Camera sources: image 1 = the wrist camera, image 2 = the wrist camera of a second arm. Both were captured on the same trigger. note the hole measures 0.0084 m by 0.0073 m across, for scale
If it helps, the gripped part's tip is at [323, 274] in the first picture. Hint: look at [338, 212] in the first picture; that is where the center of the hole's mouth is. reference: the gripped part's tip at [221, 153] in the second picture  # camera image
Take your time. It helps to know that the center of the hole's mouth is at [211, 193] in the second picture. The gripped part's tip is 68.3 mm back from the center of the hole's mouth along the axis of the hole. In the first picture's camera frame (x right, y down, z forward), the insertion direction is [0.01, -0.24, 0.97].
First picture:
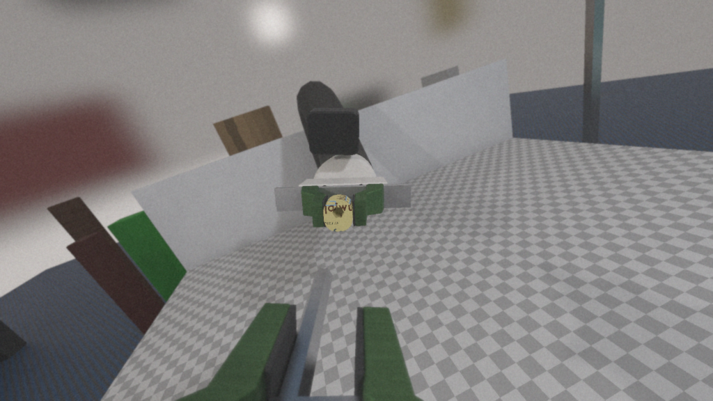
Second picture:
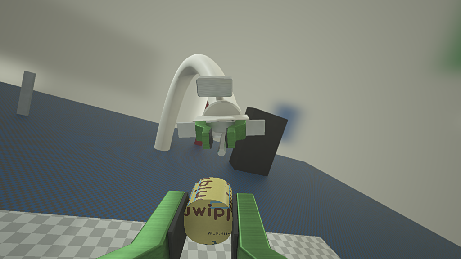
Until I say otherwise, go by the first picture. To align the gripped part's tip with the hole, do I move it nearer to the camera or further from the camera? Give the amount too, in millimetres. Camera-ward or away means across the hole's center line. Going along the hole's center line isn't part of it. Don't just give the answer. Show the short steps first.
The first picture: tip at [323, 274], hole at [338, 212]
The second picture: tip at [221, 153], hole at [211, 193]
Let g be the gap along the axis, d the offset away from the first picture's camera, and s the offset to the right in the first picture
s ≈ 1.1 mm
In the first picture it looks 27.4 mm out along the axis: 0.29 g + 0.96 d - 0.01 s = 27.4
In the second picture it looks 35.5 mm out along the axis: 0.61 g - 0.72 d - 0.34 s = 35.5
Solving: g = 68.2 mm, d = 8.0 mm
=> nearer, 8.0 mm
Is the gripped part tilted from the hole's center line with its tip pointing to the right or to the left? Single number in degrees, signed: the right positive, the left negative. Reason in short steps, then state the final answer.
Tip at [323, 274]
50 mm back along its center line: [295, 387]
If it were straight, that would be at [295, 387]
The difference has a component of 0.0 px to the right
At about 4.28 px/mm, that's 0.0 / 4.28 = 0.0 mm
Its tail end leans asin(0.0 / 50) = 0° that way
=> 0
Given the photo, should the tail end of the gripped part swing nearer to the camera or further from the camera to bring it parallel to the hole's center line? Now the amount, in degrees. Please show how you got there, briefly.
Tip at [323, 274]
50 mm back along its center line: [295, 387]
If it were straight, that would be at [295, 387]
The difference has a component of 0.1 px nearer to the camera
At about 3.38 px/mm, that's 0.1 / 3.38 = 0.0 mm
Its tail end leans asin(0.0 / 50) = 0° that way
=> 0 degrees
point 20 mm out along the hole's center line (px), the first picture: [335, 221]
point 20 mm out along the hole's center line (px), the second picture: [215, 172]
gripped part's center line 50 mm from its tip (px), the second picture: [223, 136]
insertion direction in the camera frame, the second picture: [0.00, 0.26, -0.97]
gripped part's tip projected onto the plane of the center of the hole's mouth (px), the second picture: [214, 205]
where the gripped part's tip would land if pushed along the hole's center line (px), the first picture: [337, 223]
